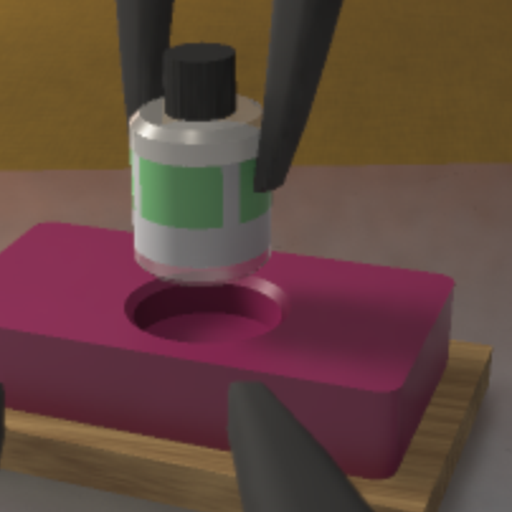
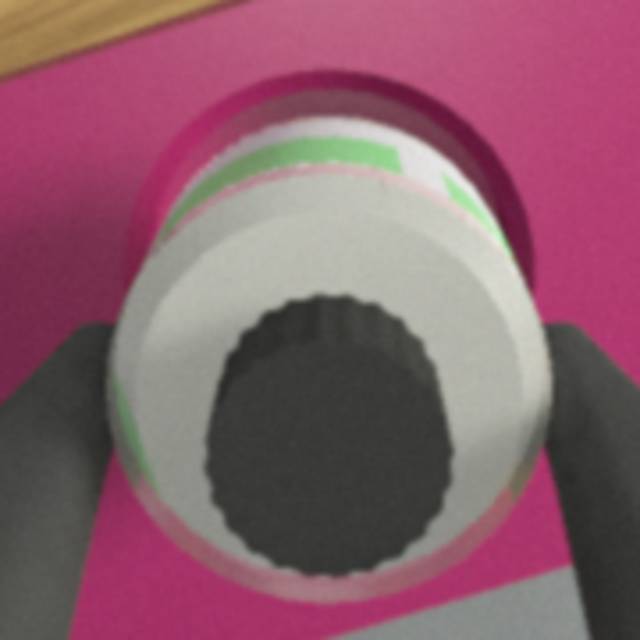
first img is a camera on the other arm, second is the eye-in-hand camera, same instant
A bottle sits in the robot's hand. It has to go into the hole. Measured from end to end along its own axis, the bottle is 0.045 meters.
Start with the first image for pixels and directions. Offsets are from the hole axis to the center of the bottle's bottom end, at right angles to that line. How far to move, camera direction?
1 mm away from the camera.
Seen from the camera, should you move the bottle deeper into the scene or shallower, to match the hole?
Deeper
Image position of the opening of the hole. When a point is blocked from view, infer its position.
(207, 305)
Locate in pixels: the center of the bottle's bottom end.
(203, 261)
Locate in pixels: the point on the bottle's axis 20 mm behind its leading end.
(201, 172)
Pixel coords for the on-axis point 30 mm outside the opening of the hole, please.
(205, 175)
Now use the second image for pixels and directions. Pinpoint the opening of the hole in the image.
(329, 275)
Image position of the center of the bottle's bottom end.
(328, 289)
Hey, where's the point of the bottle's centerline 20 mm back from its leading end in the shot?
(328, 350)
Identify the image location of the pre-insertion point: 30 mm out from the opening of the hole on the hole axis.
(328, 365)
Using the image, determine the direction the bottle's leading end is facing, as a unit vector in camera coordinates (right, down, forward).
[0.00, -0.22, 0.98]
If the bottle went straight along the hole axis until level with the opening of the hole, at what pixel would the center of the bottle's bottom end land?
(329, 262)
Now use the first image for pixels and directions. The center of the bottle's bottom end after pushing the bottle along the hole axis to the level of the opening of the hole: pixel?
(203, 307)
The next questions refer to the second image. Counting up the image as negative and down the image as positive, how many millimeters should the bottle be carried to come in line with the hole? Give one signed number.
+1 mm
